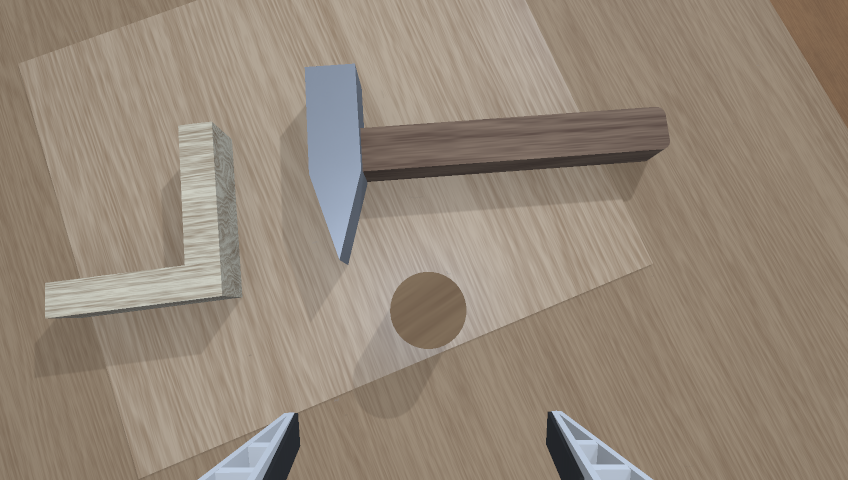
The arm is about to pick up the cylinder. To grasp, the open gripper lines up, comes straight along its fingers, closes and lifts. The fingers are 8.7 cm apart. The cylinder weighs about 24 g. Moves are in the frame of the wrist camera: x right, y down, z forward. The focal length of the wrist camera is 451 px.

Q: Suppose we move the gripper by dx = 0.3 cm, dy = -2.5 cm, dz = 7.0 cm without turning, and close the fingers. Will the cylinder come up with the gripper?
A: No.

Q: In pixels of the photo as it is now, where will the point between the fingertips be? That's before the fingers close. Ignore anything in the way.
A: (429, 321)

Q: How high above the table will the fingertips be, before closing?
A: 3.5 cm
